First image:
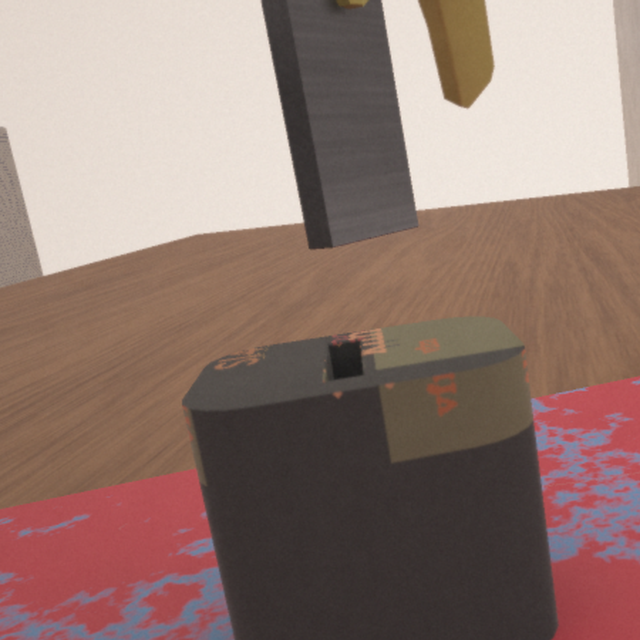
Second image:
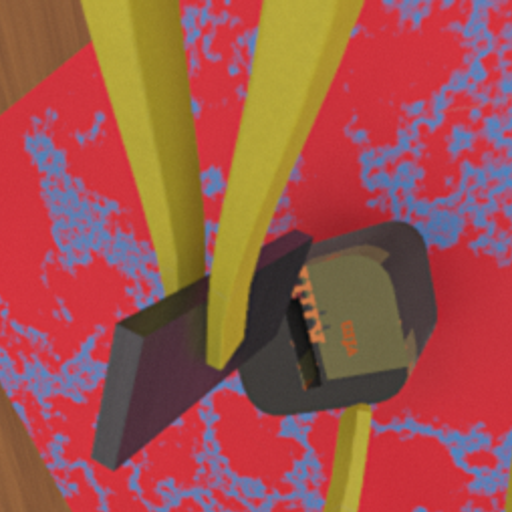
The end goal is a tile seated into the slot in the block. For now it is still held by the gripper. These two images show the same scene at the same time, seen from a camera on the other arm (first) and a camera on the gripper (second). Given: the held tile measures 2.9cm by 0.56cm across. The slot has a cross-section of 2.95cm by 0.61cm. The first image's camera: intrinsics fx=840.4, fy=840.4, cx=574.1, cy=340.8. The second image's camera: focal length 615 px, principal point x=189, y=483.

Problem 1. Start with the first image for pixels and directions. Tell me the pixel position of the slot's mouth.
x=344, y=358

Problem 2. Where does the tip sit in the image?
x=367, y=237

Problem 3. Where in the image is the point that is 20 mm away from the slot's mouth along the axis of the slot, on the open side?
x=324, y=246

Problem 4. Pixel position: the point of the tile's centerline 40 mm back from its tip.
x=330, y=28

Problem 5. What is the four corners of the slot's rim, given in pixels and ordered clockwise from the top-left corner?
x=328, y=344, x=359, y=339, x=363, y=374, x=324, y=381

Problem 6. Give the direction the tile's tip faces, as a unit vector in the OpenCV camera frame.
[0.12, 0.97, 0.22]

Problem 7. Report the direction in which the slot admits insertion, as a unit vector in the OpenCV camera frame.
[0.10, 0.97, 0.23]

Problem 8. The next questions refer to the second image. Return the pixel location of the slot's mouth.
x=302, y=344

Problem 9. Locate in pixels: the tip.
x=285, y=285

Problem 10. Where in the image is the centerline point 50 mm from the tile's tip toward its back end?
x=200, y=343

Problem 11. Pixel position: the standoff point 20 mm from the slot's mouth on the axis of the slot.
x=280, y=367

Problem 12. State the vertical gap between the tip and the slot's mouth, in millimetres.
19 mm

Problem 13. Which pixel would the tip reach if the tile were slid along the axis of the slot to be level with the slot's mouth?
x=307, y=268

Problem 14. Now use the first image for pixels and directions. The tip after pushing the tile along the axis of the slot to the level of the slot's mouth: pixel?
x=382, y=328

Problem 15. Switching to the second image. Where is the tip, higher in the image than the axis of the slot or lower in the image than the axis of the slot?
higher

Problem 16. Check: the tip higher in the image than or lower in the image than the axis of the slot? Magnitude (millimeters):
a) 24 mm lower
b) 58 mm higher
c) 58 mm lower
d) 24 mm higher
d

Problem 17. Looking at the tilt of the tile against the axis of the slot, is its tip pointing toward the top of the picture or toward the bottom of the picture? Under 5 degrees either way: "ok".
ok

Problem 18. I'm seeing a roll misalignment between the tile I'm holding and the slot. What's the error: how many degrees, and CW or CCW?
37° CW

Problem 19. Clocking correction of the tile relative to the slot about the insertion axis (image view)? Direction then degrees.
CCW 37 deg

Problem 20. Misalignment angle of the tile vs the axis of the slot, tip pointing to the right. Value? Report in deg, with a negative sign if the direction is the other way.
+1

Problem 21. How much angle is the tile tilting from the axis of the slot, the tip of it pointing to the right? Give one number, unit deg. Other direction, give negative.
+1

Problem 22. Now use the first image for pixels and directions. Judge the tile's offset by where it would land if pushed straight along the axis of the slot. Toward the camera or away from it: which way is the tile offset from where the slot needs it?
Away

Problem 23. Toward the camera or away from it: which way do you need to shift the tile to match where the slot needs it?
Toward

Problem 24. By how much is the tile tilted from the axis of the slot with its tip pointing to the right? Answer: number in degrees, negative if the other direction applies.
+1
